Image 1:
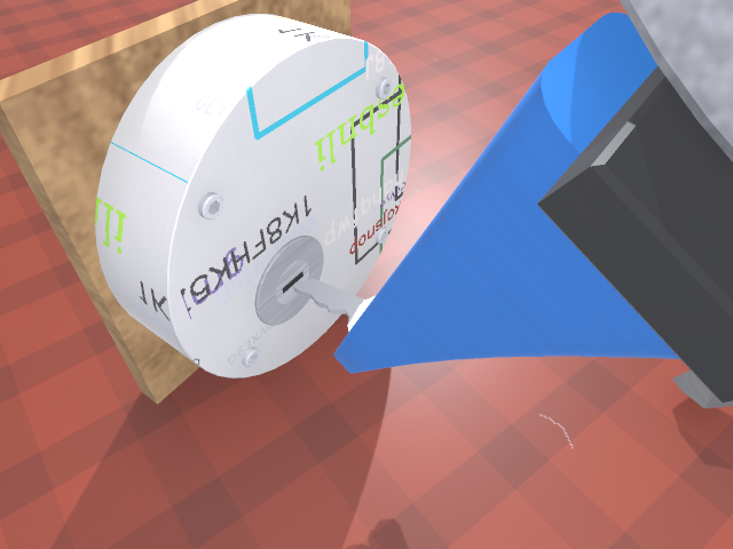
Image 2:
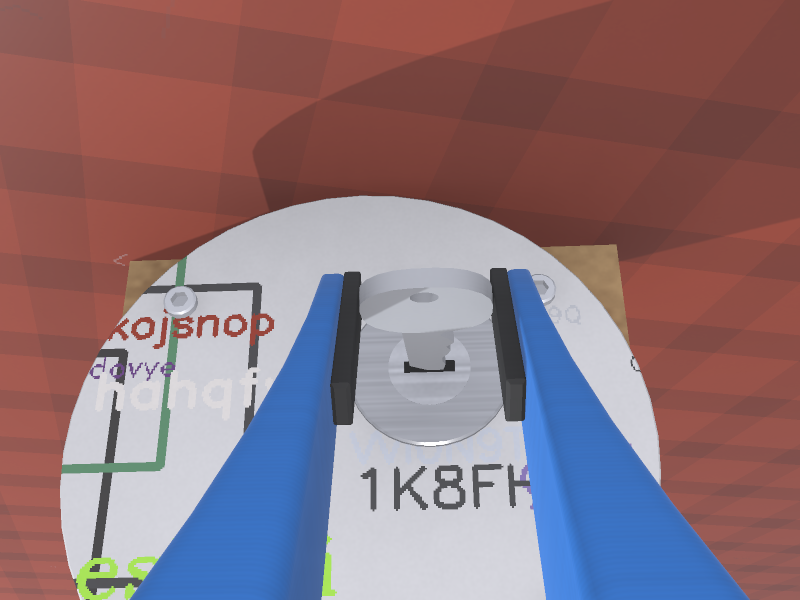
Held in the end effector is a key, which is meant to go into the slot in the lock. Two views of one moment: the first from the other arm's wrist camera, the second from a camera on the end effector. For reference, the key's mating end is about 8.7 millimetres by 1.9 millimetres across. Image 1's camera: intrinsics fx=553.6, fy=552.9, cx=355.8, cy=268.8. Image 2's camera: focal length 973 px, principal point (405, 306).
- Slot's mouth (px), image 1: (292, 282)
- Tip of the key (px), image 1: (296, 286)
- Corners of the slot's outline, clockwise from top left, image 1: (282, 288), (302, 270), (303, 276), (283, 293)
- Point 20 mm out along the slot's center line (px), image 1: (345, 312)
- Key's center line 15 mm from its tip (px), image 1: (336, 303)
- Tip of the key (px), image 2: (435, 364)
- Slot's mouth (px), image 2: (429, 366)
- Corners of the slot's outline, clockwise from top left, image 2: (403, 361), (454, 359), (455, 371), (404, 373)
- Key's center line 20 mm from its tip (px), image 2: (430, 328)
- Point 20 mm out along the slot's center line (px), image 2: (426, 315)
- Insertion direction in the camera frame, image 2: [0.05, 0.46, 0.89]
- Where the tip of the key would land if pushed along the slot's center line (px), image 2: (435, 370)
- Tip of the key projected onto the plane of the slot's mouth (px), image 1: (290, 282)

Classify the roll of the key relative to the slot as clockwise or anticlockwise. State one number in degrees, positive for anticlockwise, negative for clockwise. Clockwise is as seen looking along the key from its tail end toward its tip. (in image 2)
0

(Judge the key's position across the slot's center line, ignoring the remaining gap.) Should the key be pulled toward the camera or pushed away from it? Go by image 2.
pushed

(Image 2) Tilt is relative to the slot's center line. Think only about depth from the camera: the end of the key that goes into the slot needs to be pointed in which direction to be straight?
Toward the camera

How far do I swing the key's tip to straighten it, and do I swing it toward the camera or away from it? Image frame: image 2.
8°, toward the camera

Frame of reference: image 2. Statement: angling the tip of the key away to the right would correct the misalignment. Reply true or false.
false

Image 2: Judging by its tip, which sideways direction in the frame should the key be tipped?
Left

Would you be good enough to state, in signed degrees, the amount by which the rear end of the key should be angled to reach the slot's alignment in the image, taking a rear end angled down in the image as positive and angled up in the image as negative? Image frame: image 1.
+5°

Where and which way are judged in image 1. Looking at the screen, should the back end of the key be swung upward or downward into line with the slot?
downward
